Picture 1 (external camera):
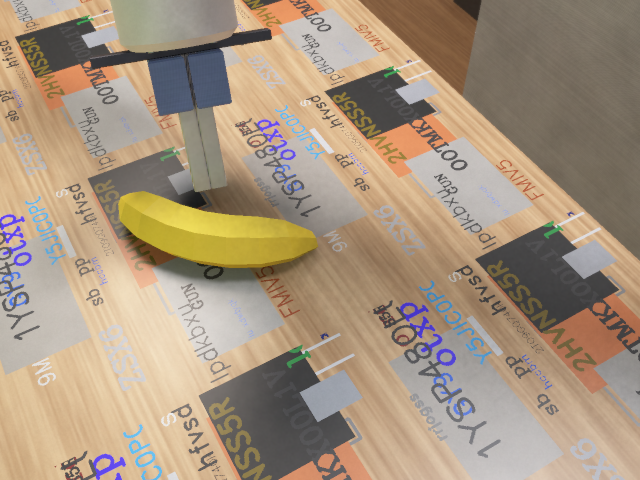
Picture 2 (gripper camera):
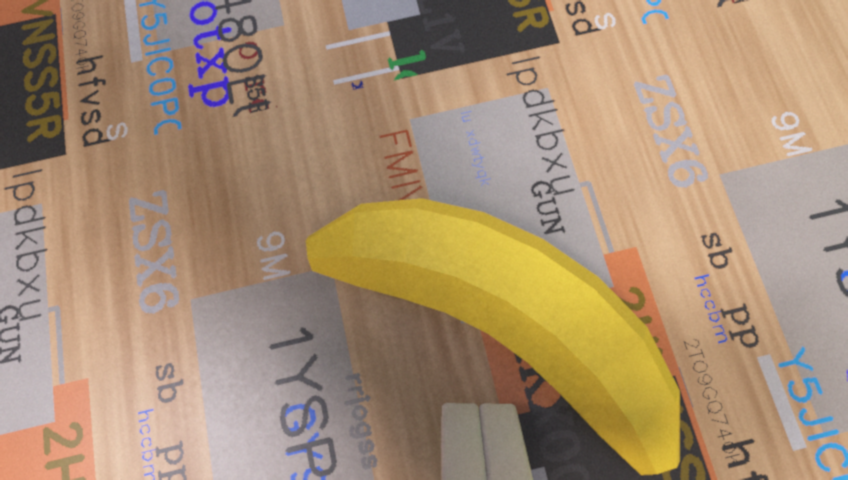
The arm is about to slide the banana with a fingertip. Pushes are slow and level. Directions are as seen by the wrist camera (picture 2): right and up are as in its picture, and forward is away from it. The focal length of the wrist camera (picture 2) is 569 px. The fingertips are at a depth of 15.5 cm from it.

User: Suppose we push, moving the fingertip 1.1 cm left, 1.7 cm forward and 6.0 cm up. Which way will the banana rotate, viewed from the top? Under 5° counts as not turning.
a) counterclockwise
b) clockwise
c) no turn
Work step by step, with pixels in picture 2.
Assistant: The push goes from [478, 436] to [437, 217].
In picture 2, it goes mostly up.
The center of mass is at [507, 300].
The push's line passes left of the center of mass.
Pushing up, left of the center of mass, turns it clockwise.
Answer: b
